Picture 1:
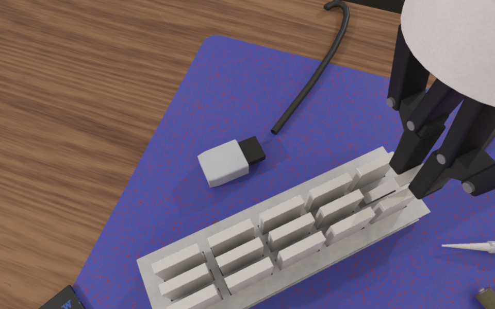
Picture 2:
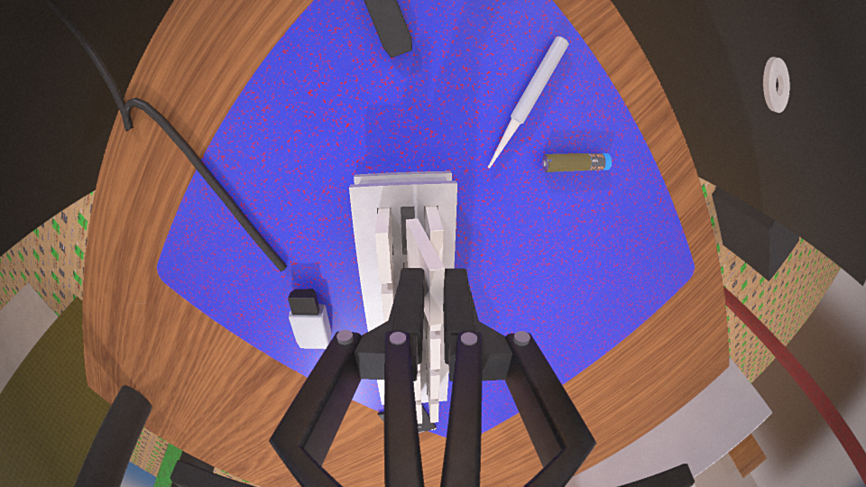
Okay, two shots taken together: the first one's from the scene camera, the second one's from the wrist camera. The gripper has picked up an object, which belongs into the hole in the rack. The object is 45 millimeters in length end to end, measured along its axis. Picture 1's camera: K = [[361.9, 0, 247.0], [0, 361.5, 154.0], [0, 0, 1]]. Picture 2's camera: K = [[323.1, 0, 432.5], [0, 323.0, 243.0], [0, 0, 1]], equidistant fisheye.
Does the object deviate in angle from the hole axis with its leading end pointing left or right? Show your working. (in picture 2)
Leading end at (412, 243)
30 mm back along its center line: (427, 277)
If it were straight, that would be at (415, 279)
The difference has a component of 11.9 px right
At about 2.46 px/mm, that's 11.9 / 2.46 = 4.8 mm
Its back end leans asin(4.8 / 30) = 9° that way, so its leading end points left
Answer: left
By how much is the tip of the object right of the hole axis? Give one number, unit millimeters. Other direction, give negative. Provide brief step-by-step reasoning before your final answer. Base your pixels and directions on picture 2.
Leading end at (412, 243), hole at (408, 231)
Gap along the axis ≈ 11.8 mm
Pushed straight in, it lands at (411, 232)
Its miss has a component of 3.0 px right
Scale that way ≈ 1.94 px/mm
Offset = 3.0 / 1.94 = 1.5 mm
Answer: 1.5
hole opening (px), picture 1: (375, 195)
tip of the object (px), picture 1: (381, 191)
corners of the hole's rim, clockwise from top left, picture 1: (354, 199), (389, 182), (396, 191), (360, 208)
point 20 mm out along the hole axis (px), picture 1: (385, 183)
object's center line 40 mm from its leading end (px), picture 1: (413, 174)
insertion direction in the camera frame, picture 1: [0.01, 0.45, 0.89]
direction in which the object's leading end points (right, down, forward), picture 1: [-0.06, 0.31, 0.95]
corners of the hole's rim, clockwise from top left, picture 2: (400, 206), (414, 206), (415, 254), (402, 254)
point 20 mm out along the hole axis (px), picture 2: (409, 250)
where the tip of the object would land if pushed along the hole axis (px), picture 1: (375, 197)
